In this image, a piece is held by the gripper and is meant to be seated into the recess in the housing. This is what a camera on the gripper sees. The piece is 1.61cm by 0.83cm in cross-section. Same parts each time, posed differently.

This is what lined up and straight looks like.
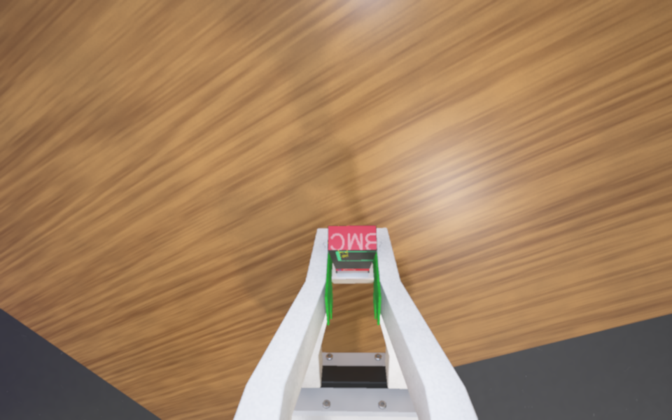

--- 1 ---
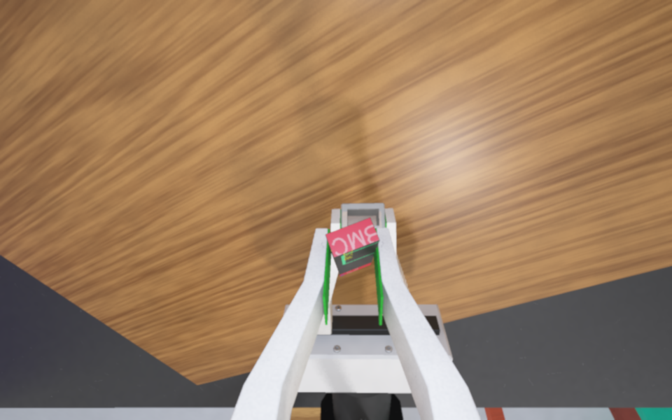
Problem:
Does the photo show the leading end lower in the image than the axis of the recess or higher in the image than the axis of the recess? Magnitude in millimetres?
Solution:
25 mm lower
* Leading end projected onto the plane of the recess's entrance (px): [352, 263]

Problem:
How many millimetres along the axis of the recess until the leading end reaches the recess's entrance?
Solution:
Can't tell exactly from nearly end-on: probably 5 to 24 mm. A look from the side would settle it.

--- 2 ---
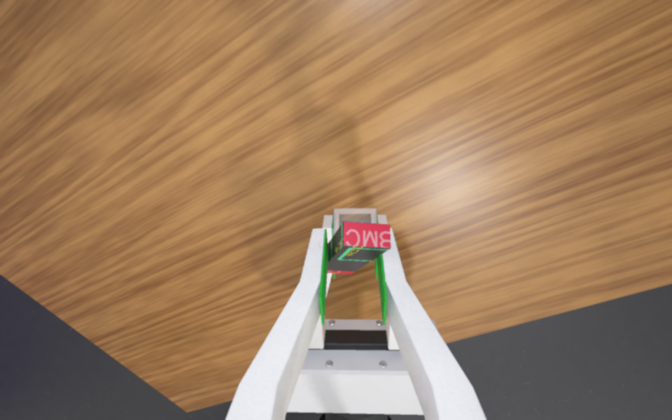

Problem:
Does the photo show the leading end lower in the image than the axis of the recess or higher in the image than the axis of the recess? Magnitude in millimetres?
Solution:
24 mm lower
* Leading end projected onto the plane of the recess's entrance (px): [335, 267]

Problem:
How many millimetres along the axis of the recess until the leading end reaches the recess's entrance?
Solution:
Can't tell exactly from nearly end-on: probably 2 to 22 mm. A look from the side would settle it.

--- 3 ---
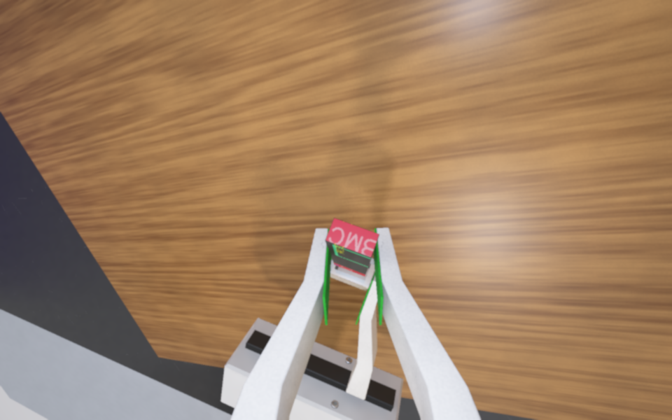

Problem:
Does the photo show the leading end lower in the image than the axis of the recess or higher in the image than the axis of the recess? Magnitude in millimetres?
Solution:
0 mm
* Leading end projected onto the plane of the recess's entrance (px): [352, 265]

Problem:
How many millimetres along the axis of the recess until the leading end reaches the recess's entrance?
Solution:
Can't tell exactly from nearly end-on: probably 6 to 25 mm. A look from the side would settle it.

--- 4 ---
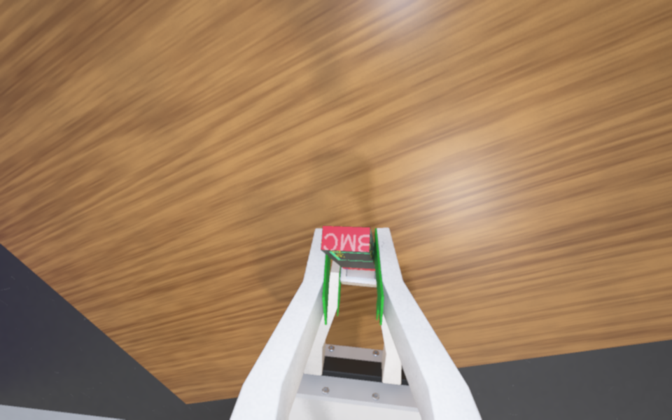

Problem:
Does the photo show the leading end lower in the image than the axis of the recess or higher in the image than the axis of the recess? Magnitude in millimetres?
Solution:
1 mm higher
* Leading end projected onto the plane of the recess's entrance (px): [359, 267]

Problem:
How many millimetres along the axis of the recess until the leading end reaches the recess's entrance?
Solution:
Can't tell exactly from nearly end-on: probably 21 to 42 mm. A look from the side would settle it.
